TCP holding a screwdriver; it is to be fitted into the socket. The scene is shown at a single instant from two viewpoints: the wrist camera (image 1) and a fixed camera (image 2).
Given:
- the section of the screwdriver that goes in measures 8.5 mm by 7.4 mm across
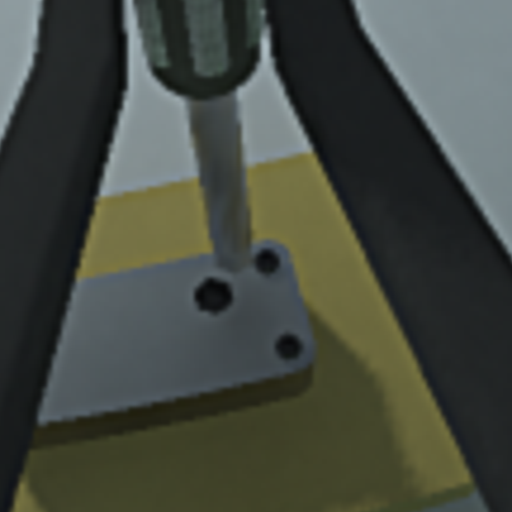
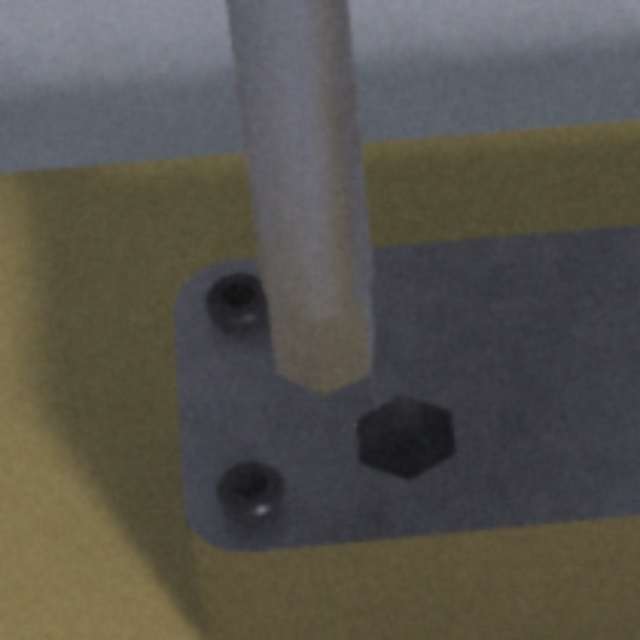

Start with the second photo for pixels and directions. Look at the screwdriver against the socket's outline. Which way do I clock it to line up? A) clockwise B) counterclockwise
B
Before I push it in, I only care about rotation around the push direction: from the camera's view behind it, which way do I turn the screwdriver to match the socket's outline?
Counterclockwise
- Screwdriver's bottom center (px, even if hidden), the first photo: [234, 257]
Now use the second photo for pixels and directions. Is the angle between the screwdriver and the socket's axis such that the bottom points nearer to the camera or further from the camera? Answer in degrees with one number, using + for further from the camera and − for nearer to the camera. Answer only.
+1
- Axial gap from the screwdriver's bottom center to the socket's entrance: 13.3 mm
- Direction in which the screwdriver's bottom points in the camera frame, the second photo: [-0.05, 0.58, 0.81]
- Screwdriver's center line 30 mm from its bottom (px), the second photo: [298, 99]
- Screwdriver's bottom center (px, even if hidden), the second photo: [326, 357]
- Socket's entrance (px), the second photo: [405, 437]
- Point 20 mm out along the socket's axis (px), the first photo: [207, 257]
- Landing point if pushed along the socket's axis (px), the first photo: [237, 282]
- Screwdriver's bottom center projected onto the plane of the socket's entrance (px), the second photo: [339, 461]
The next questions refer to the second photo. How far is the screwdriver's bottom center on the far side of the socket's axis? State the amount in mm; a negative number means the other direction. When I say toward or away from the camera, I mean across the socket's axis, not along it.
-1.7
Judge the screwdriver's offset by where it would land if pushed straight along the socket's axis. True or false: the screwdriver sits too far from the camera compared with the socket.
False
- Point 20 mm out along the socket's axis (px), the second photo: [389, 277]
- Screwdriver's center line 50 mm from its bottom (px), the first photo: [215, 127]
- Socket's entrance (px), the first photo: [213, 295]
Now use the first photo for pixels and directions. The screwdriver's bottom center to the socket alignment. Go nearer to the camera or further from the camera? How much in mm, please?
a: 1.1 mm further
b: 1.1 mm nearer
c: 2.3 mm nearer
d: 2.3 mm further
c
